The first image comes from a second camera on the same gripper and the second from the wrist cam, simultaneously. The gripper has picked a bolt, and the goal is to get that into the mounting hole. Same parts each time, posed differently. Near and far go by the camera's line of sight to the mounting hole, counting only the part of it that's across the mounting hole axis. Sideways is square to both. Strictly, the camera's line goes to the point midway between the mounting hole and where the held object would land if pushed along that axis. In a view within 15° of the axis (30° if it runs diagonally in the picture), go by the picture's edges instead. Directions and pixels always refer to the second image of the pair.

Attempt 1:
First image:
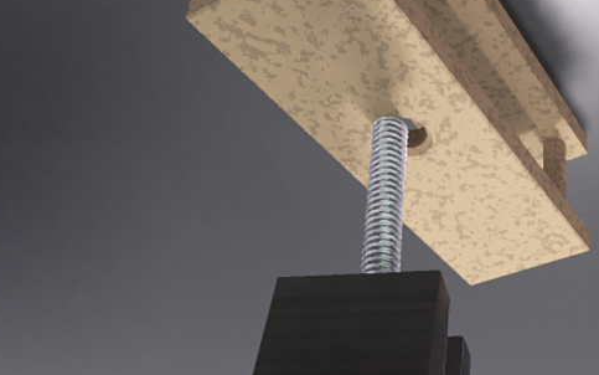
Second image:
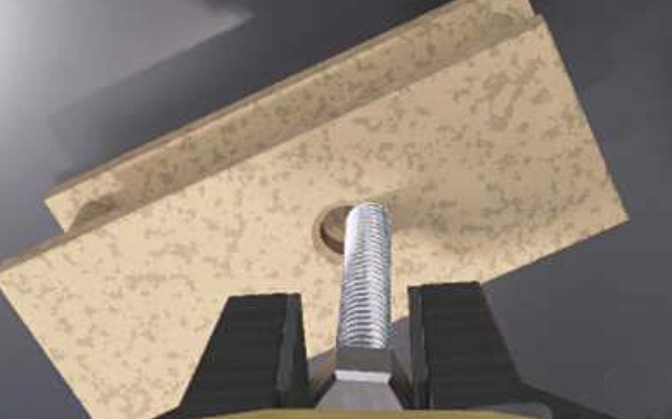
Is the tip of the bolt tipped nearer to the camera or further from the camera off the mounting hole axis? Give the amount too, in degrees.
nearer, 2.4°
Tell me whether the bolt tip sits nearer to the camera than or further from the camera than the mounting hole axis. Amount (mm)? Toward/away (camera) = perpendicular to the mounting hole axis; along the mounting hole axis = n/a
nearer, 2 mm
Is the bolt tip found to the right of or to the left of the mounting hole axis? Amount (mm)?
right, 3 mm
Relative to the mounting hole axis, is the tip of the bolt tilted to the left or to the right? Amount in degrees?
right, 1.4°
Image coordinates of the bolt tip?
(369, 221)
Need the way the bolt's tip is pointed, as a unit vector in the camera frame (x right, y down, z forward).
[-0.04, -0.45, 0.89]

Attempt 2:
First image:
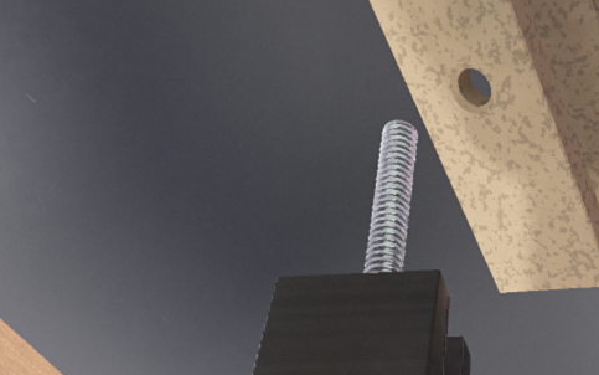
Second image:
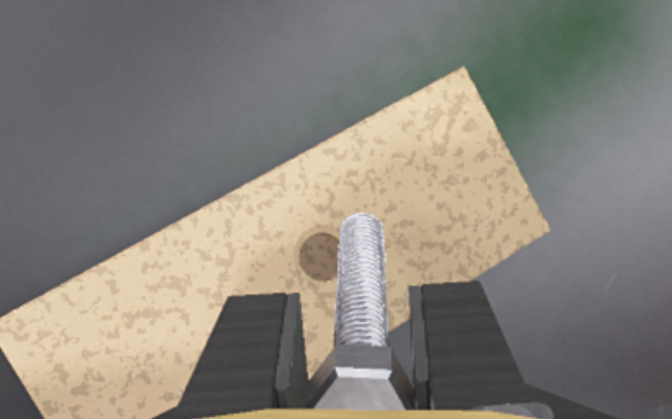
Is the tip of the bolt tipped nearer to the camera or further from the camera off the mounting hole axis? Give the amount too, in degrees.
further, 22.3°
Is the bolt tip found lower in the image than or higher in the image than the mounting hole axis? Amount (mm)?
higher, 2 mm
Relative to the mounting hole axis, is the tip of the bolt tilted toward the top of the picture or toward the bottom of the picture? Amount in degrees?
up, 23.6°
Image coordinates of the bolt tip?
(361, 232)
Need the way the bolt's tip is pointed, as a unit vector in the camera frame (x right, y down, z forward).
[-0.07, -0.41, 0.91]

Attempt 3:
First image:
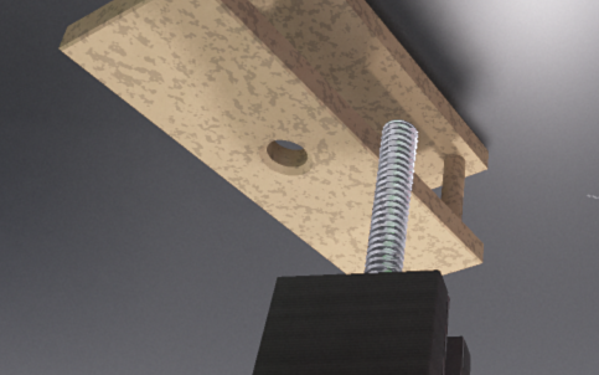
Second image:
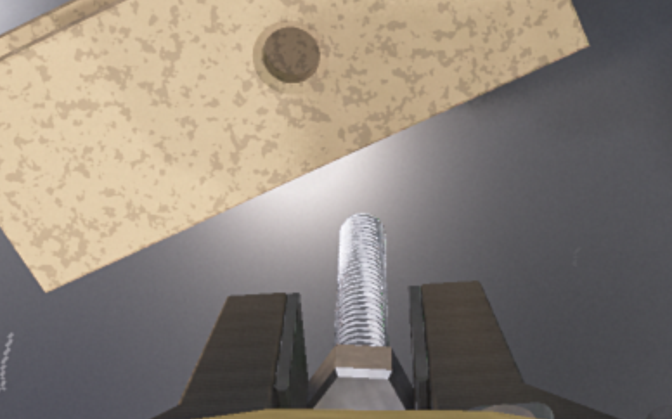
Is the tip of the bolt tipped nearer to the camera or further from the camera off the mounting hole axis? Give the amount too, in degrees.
0.0°
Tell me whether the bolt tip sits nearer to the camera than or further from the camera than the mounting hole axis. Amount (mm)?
further, 22 mm
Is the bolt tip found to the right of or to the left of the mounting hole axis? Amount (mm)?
right, 11 mm
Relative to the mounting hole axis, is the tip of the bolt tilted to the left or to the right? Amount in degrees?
right, 0.2°
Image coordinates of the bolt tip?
(362, 232)
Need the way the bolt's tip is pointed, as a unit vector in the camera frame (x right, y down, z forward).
[-0.07, -0.41, 0.91]

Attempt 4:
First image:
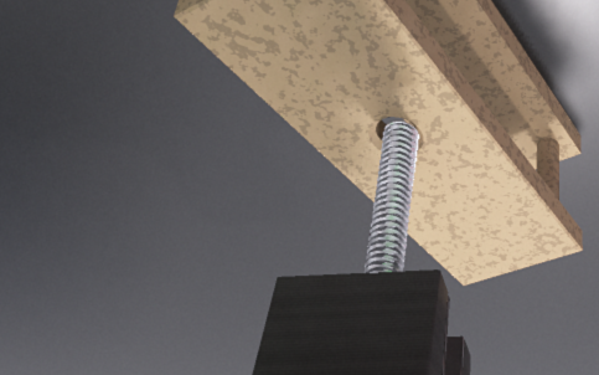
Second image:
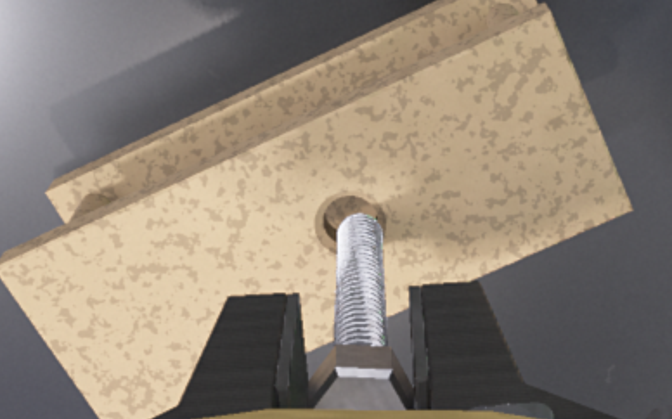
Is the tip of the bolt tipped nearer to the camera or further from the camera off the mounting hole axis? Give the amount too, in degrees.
further, 0.1°
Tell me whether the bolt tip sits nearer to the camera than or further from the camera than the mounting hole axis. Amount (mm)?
further, 1 mm
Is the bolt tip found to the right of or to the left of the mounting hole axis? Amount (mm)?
right, 1 mm
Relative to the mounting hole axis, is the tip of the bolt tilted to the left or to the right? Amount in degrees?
left, 0.2°
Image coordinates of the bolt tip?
(360, 233)
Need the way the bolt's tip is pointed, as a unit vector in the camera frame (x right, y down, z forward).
[-0.07, -0.41, 0.91]

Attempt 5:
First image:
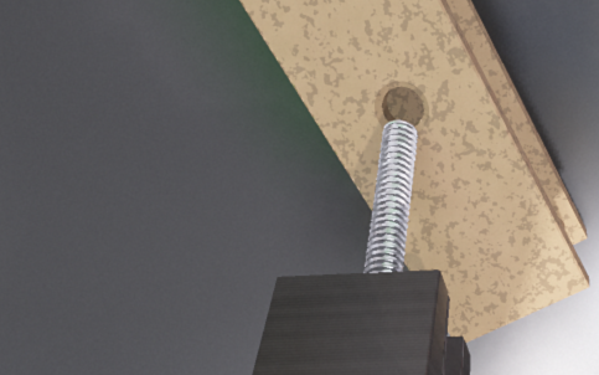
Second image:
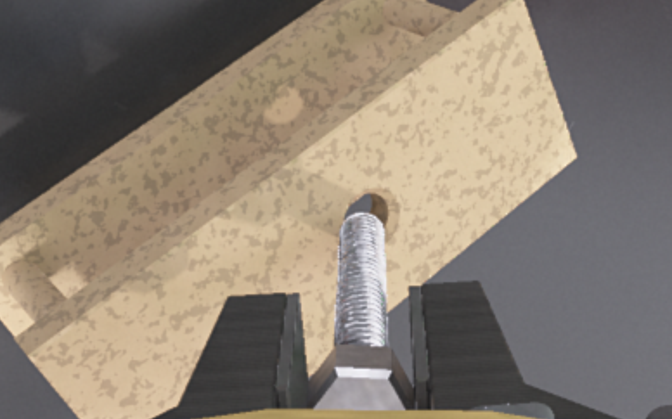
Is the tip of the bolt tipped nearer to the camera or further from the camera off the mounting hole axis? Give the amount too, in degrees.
further, 26.5°
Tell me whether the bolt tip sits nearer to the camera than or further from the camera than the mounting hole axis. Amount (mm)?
nearer, 2 mm
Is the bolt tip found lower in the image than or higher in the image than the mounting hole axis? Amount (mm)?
lower, 2 mm
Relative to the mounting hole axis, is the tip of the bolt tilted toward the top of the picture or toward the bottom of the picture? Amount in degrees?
up, 19.8°
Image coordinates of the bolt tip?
(361, 232)
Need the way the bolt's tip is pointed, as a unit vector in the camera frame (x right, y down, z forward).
[-0.07, -0.41, 0.91]
